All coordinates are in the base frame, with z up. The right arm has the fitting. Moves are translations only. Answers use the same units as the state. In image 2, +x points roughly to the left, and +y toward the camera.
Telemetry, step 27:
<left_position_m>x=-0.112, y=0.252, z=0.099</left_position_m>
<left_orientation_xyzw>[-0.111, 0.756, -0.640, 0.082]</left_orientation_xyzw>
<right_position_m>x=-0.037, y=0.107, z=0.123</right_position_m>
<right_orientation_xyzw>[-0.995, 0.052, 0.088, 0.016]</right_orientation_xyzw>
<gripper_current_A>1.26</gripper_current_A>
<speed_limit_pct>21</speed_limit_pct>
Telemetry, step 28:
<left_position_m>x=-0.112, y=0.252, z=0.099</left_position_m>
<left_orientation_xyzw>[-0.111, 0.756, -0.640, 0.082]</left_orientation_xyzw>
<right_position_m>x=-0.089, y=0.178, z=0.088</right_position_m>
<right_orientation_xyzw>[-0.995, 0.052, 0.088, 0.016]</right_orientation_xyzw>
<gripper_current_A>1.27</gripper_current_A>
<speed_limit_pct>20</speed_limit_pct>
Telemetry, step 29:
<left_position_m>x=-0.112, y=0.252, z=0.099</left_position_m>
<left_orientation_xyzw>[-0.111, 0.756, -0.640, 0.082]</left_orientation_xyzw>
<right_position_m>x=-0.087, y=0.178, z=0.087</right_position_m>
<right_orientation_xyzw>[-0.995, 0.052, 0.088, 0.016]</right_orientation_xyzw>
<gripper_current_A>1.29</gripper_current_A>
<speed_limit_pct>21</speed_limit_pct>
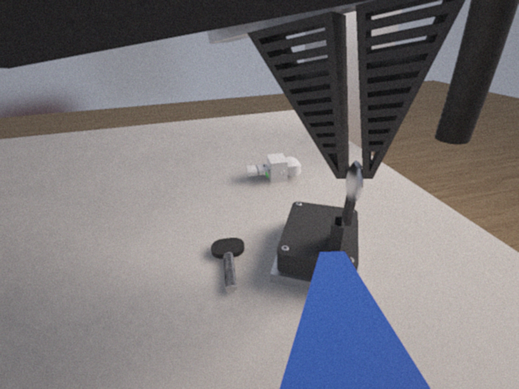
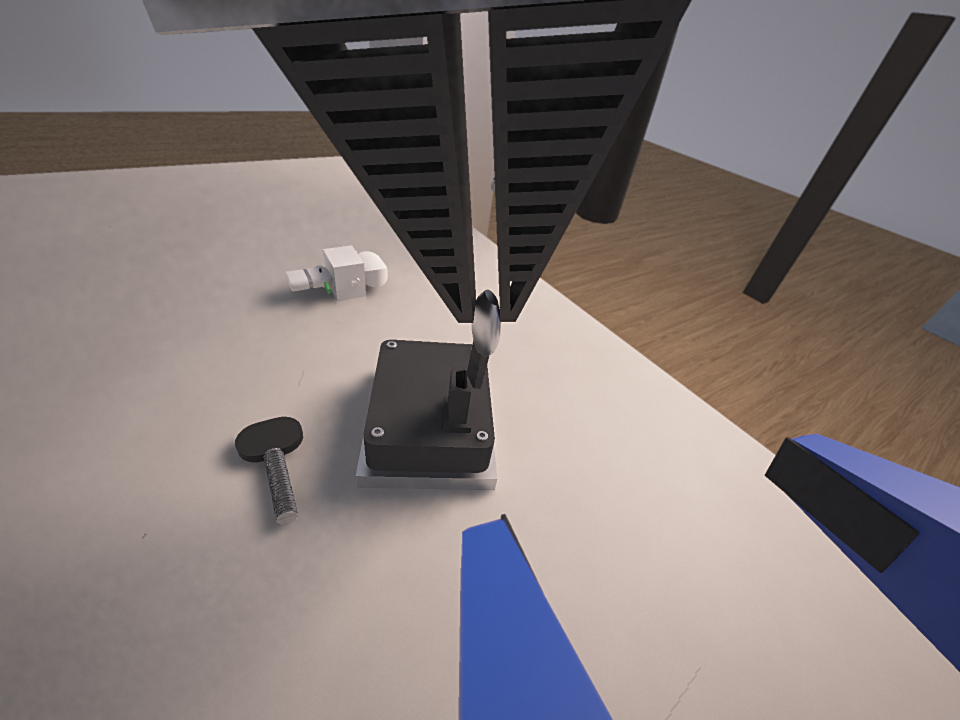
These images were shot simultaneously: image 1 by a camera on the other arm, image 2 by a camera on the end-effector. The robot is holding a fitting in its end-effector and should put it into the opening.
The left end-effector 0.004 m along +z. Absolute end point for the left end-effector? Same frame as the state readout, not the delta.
x=-0.112, y=0.252, z=0.103
